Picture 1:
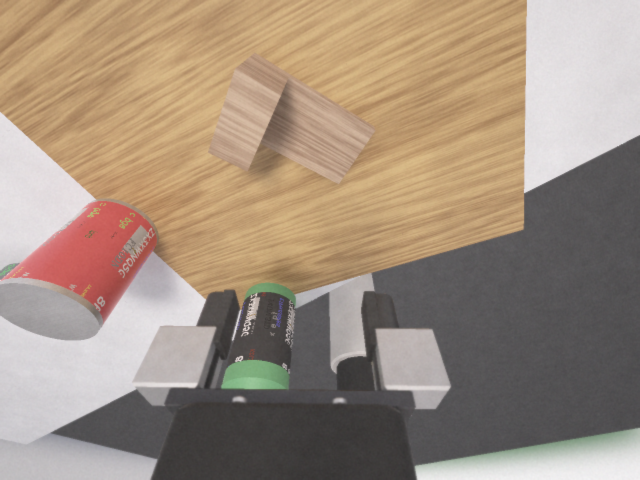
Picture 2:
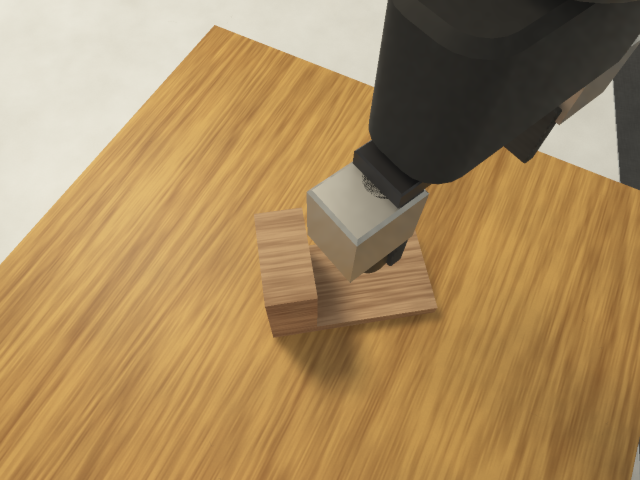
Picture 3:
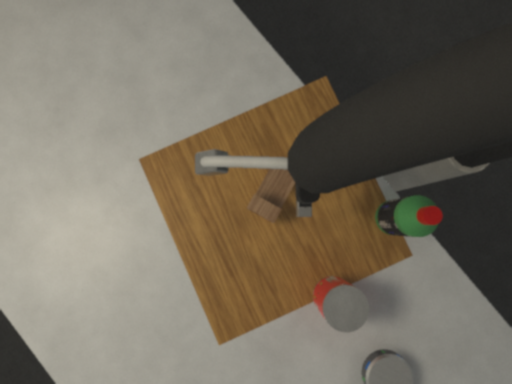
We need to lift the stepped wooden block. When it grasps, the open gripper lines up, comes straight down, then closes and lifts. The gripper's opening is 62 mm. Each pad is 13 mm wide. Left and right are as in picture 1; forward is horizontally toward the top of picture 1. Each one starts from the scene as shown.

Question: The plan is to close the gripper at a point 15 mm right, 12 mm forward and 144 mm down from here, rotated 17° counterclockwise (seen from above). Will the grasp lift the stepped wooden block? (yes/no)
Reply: no

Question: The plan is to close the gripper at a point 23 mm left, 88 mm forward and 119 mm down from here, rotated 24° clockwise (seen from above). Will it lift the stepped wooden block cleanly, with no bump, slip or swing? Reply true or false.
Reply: false

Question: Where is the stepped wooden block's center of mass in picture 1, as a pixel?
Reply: (273, 119)

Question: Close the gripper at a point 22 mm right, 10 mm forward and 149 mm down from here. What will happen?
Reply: A finger hits the stepped wooden block on the way in.

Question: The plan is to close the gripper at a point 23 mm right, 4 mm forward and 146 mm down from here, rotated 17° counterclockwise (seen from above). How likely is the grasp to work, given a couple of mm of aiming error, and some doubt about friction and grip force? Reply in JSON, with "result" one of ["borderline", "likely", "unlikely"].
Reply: {"result": "unlikely"}

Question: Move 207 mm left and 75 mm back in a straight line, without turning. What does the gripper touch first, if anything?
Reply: Nothing

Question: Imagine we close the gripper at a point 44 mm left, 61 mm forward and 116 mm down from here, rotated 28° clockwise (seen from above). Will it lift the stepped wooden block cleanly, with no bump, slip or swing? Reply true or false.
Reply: true

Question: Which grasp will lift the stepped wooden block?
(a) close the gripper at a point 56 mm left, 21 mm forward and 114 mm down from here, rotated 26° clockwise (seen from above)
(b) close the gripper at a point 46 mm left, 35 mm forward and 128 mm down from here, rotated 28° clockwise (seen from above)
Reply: (b)
